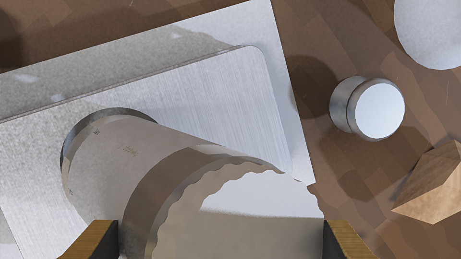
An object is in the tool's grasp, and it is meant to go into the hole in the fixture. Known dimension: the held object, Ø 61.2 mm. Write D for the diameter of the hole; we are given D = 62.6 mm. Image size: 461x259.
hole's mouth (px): (118, 161)
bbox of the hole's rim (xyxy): [59, 107, 173, 214]
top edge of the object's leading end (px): (115, 117)
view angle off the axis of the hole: 15 degrees
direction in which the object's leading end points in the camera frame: [-0.52, -0.14, 0.84]
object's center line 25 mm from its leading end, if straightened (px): (120, 182)
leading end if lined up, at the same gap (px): (118, 165)
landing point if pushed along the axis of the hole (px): (118, 165)
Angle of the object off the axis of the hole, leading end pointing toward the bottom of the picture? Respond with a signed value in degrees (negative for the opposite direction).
+1
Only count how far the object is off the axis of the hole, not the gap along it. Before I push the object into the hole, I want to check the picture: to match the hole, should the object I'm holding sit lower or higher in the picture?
higher
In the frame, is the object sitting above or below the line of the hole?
Below
